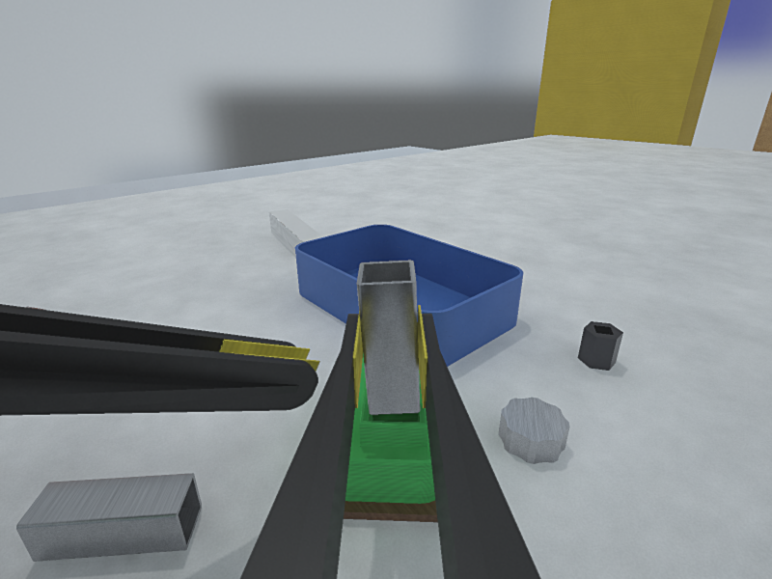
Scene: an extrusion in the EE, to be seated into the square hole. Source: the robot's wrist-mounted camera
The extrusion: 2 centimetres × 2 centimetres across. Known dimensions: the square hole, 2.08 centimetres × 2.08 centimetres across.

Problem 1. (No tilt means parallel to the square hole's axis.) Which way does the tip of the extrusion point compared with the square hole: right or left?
Right
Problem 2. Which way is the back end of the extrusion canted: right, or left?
It's canted left.
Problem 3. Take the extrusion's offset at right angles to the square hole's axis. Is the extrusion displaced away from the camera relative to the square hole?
No
